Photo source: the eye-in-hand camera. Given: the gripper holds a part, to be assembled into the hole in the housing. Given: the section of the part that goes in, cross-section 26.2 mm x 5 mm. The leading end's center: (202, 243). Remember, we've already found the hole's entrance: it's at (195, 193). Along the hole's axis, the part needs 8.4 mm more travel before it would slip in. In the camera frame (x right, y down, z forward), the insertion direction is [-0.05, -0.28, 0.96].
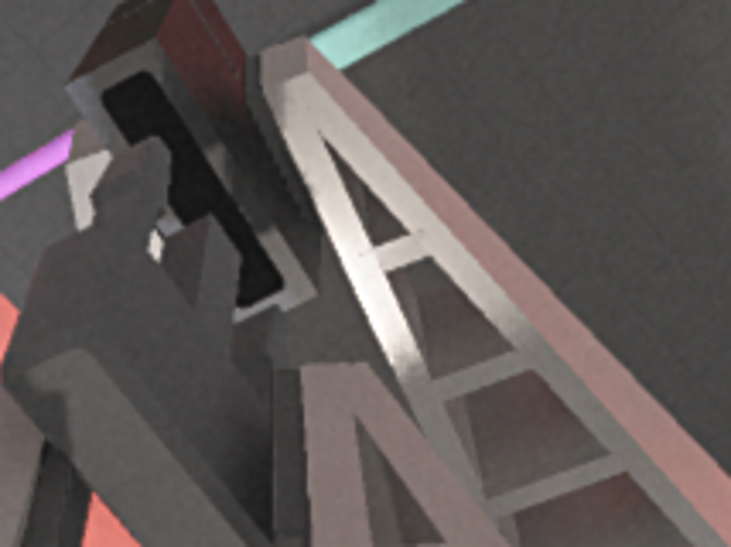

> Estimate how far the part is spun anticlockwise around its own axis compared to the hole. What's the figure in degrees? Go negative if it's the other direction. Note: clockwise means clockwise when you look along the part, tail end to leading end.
-0.1
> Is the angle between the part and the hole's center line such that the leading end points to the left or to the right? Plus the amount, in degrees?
left, 3.0°
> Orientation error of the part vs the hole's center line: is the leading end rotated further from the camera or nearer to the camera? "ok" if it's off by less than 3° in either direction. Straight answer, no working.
nearer
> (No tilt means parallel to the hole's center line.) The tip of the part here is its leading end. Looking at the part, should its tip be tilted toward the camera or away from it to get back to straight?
away
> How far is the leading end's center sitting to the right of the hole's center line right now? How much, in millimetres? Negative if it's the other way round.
2
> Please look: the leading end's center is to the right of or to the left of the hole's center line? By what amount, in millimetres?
right, 2 mm
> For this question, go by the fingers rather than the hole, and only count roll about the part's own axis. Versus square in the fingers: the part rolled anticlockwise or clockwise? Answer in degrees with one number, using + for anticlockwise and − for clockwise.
29.7
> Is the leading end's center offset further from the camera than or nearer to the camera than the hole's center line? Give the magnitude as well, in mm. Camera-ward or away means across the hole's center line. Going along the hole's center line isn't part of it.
0 mm
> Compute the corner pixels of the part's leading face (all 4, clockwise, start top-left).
(108, 158), (156, 134), (290, 322), (245, 344)
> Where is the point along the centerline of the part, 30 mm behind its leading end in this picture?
(162, 494)
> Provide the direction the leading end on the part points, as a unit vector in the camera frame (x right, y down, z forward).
[-0.07, -0.39, 0.92]
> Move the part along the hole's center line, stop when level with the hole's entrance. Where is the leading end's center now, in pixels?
(213, 202)
